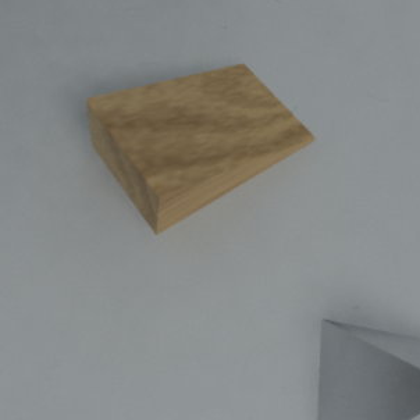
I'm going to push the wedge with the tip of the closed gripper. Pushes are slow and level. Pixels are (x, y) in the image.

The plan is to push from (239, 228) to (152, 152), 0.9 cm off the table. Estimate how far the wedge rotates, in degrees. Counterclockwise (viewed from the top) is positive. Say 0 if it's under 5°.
-28
